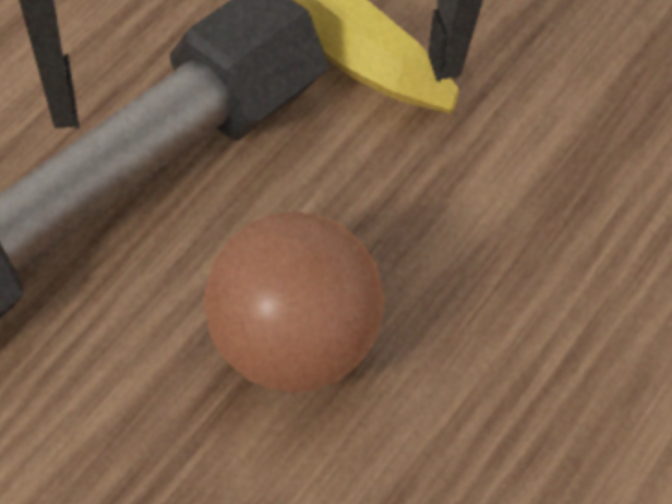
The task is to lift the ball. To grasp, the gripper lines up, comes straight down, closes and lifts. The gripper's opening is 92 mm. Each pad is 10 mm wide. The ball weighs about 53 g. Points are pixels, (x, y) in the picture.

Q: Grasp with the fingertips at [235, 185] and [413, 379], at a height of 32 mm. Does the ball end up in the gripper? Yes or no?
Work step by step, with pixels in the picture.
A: Way in: clear.
The fingers overlap it by 23 mm from their tips.
Width at the pads: 52 mm
Once gripped, the pads press on it about 15° from head-on.
Weight: about 53 g
Center of mass: [294, 302], 10 mm horizontally from the middle of where it's gripped
The pads can hold that.
Answer: Yes
